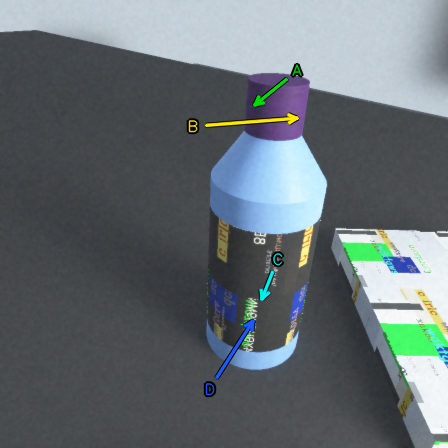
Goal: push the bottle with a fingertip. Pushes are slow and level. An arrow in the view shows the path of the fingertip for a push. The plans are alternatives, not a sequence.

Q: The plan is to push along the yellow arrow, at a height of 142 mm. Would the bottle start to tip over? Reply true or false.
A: true

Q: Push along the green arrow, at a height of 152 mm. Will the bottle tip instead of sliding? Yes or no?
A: Yes
